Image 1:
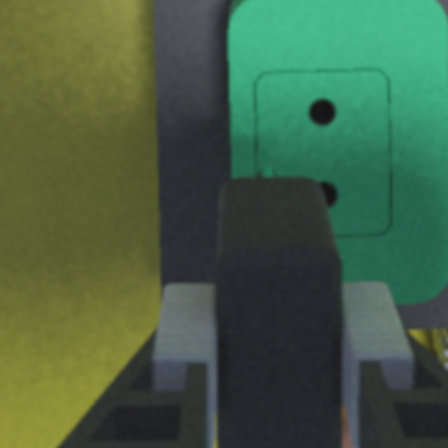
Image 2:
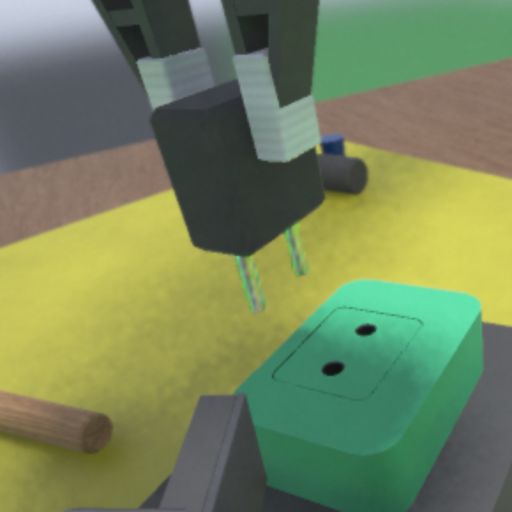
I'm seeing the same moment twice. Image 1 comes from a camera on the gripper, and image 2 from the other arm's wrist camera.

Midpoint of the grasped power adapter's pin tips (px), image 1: [267, 223]
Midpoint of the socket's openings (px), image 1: [323, 153]
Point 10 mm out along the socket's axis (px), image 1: [327, 169]
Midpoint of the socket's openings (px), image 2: [350, 348]
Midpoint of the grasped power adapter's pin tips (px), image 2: [281, 290]
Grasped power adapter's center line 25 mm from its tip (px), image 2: [257, 200]
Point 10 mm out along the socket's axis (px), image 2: [344, 319]
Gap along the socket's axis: 20.9 mm
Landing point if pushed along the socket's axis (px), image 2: [297, 353]
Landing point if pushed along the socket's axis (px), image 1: [264, 184]
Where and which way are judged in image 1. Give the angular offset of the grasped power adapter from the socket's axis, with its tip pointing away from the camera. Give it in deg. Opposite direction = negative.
0
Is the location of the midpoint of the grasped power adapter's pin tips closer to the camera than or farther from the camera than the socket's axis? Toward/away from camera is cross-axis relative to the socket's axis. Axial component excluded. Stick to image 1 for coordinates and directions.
Farther
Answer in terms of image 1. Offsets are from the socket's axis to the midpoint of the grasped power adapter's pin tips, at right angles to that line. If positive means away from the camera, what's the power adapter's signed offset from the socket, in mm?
+4.5 mm
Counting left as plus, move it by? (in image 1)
-14.4 mm
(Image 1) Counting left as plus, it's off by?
14.4 mm
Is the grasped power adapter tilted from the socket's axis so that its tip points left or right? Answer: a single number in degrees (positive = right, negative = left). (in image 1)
0
